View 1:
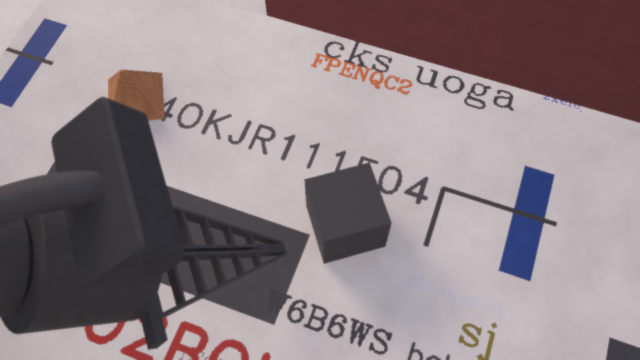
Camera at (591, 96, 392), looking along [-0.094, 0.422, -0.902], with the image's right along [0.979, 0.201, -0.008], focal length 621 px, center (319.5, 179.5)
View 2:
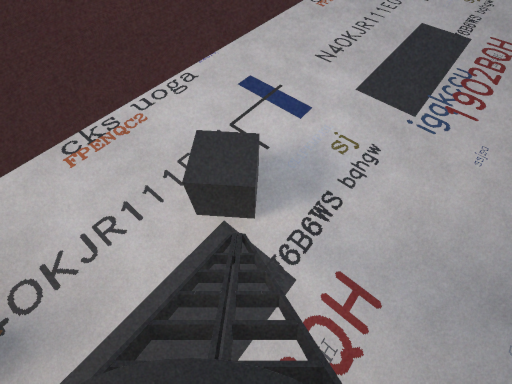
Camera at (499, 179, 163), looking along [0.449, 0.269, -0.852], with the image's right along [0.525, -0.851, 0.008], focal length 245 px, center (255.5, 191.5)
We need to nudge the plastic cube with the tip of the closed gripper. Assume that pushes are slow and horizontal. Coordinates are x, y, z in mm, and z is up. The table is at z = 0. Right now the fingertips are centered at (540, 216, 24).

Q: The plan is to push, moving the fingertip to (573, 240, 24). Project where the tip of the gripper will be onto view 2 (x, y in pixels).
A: (235, 179)

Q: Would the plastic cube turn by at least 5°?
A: Yes

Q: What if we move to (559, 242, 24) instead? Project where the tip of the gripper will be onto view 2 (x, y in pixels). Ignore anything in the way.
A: (220, 194)

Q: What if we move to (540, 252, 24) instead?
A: (191, 209)
